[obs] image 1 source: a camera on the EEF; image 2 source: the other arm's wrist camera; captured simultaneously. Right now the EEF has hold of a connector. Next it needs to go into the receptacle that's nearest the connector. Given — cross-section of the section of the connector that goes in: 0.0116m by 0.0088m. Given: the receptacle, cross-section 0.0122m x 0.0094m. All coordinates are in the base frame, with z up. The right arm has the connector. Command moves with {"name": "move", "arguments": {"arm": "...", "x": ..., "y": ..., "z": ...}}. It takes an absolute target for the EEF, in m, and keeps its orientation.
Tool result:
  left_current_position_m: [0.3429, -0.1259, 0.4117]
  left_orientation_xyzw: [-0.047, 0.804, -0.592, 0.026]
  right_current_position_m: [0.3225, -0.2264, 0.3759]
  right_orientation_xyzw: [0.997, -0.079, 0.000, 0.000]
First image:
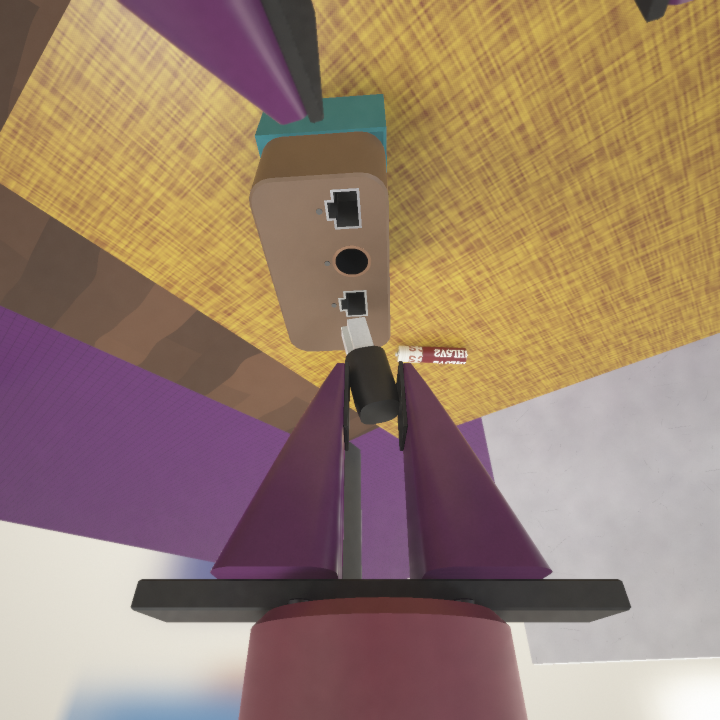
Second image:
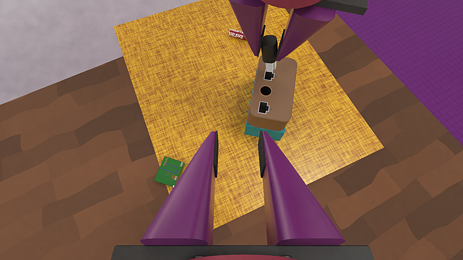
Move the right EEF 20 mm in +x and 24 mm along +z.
{"name": "move", "arguments": {"arm": "right", "x": 0.3425, "y": -0.2264, "z": 0.3999}}
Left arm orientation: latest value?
[-0.047, 0.804, -0.592, 0.026]
